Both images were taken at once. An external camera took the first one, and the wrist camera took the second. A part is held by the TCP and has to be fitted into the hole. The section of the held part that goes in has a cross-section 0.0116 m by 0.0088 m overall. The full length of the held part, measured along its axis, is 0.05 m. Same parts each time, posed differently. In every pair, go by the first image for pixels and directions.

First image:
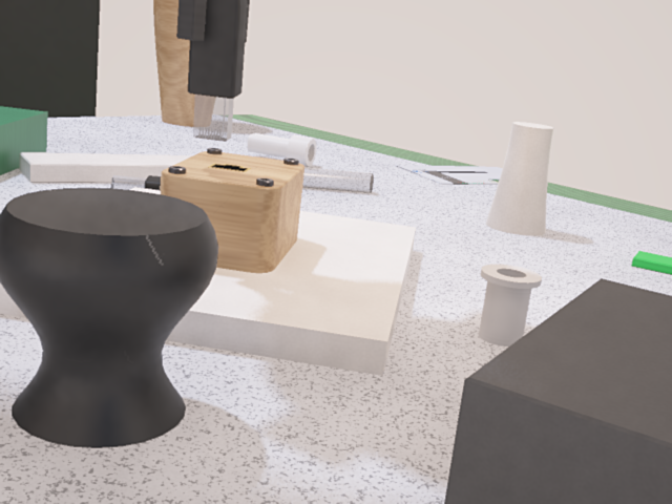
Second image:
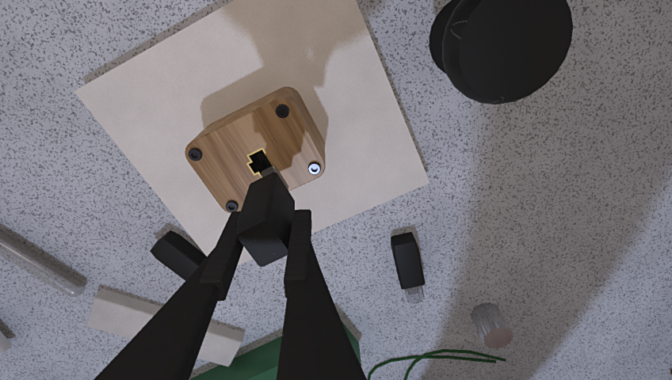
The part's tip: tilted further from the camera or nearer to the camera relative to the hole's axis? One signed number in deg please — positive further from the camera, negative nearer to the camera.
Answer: 3
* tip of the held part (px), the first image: [212, 138]

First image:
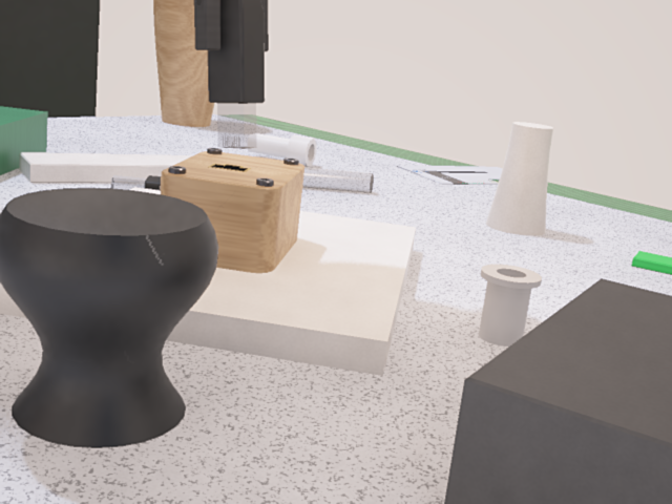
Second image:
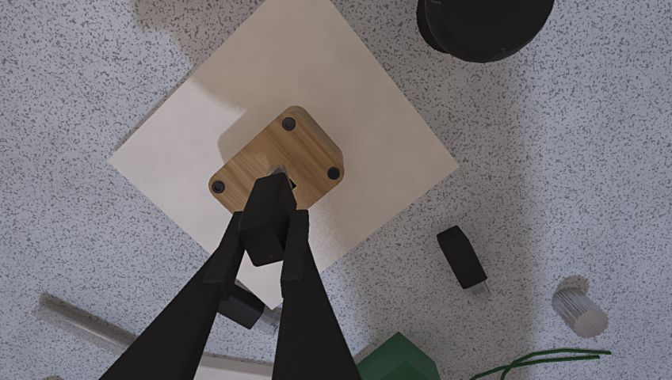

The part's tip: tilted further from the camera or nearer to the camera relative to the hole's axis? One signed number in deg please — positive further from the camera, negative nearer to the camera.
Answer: -5
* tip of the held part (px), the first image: [237, 147]
